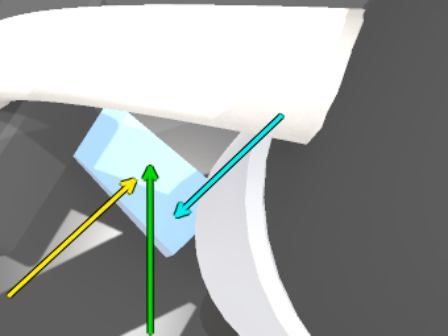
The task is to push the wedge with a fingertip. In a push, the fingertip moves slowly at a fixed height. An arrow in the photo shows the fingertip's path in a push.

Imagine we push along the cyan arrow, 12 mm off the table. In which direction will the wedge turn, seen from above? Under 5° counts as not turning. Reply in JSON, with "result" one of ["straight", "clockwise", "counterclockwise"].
{"result": "clockwise"}
